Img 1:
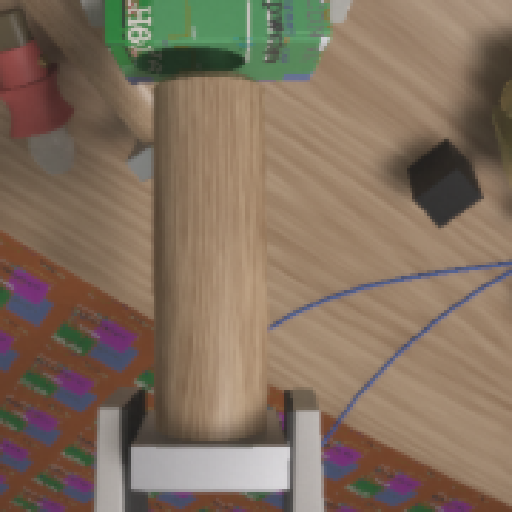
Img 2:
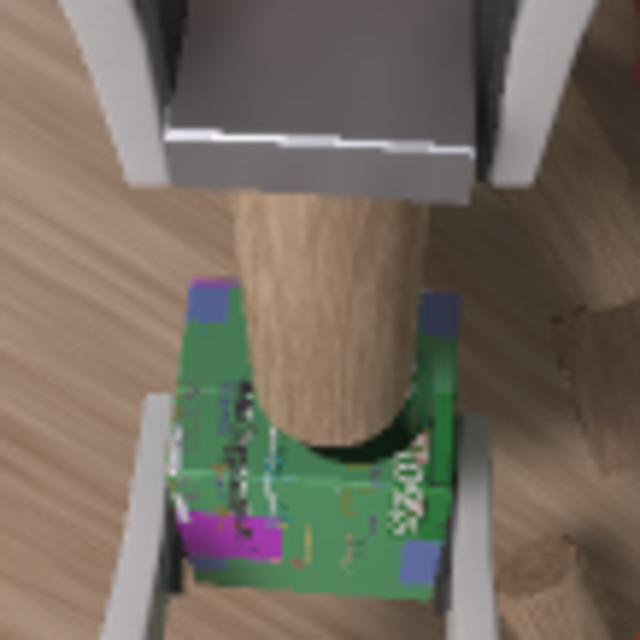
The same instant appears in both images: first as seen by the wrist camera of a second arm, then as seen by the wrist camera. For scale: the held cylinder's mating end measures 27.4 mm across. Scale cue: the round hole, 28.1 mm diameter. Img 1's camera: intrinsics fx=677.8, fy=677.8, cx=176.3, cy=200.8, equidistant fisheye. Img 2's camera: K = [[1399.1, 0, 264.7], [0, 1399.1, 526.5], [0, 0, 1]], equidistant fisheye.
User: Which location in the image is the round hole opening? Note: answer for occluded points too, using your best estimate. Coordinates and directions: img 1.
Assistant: (188, 62)
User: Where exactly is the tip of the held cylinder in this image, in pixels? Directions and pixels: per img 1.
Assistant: (207, 83)
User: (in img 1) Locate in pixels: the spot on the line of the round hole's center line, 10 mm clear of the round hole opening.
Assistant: (189, 102)
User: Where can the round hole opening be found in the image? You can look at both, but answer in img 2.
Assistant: (356, 393)
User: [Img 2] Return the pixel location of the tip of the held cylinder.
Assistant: (331, 380)
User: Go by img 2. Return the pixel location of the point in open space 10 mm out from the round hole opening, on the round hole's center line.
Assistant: (357, 367)
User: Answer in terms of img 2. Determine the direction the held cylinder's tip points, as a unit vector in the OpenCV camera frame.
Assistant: [0.04, 0.35, 0.94]
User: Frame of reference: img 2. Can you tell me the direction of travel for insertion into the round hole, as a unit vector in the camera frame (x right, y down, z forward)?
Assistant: [0.04, 0.36, 0.93]
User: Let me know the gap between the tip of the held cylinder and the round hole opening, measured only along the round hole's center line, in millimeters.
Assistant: 5.4
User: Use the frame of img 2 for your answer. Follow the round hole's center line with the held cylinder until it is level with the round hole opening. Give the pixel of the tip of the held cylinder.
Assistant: (331, 393)
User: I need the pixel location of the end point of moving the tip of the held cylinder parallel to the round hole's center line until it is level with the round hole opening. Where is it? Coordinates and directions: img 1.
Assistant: (207, 61)
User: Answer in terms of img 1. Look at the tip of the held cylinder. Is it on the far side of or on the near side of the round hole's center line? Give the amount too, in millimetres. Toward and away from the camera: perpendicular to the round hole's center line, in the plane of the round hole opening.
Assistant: 0.6 mm to the near side
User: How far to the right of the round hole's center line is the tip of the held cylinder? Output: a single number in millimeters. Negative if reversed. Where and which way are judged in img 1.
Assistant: 4.5
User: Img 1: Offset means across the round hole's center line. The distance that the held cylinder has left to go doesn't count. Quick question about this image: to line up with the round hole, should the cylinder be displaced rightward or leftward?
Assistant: It should be displaced leftward.
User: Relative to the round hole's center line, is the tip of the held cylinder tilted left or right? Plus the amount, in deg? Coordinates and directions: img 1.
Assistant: 0°
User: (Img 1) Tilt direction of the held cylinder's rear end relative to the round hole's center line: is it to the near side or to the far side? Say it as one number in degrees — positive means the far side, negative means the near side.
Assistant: -1
